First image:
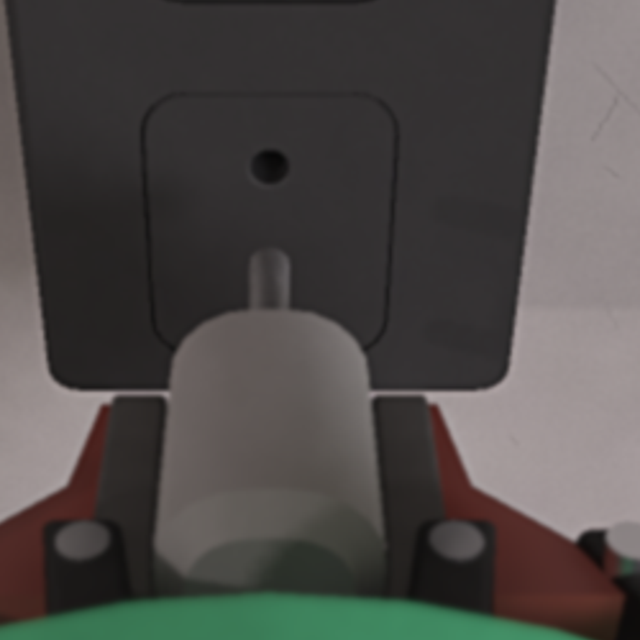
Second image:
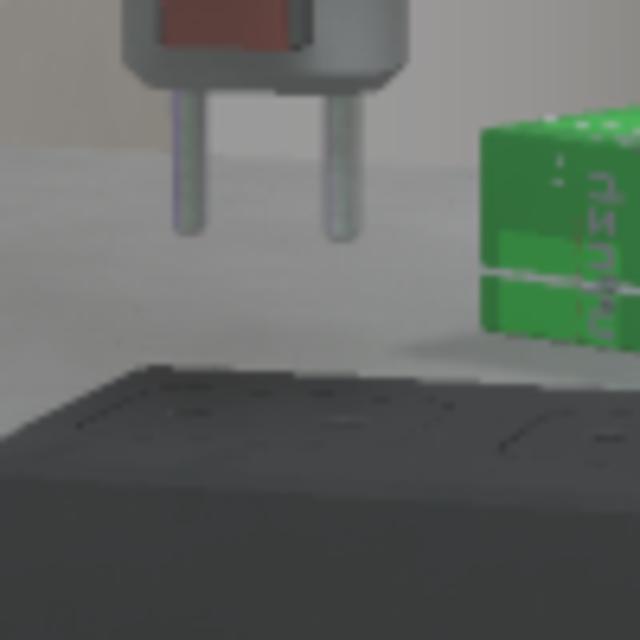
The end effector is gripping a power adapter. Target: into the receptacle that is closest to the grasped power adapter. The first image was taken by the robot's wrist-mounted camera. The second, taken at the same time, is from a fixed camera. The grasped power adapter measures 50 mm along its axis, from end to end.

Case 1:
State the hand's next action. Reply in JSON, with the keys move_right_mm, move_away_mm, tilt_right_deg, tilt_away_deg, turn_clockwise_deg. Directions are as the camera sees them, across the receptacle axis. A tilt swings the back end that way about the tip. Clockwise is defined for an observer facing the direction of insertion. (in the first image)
{"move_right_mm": 0.0, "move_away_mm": 0.0, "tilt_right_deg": 0, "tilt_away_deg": 0, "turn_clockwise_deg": 0}
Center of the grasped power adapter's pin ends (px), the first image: (269, 329)
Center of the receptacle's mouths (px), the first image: (269, 232)
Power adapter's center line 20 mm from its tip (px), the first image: (269, 439)
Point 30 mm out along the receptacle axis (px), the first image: (269, 370)
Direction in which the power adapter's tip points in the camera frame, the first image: [0.00, -0.58, 0.82]
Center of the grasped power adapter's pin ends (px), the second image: (265, 234)
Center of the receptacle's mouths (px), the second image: (266, 417)
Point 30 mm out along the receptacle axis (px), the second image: (265, 168)
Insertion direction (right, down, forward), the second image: [0.00, 1.00, 0.08]
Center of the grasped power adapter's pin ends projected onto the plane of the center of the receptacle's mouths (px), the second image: (266, 417)
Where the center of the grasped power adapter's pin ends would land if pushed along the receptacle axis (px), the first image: (269, 232)
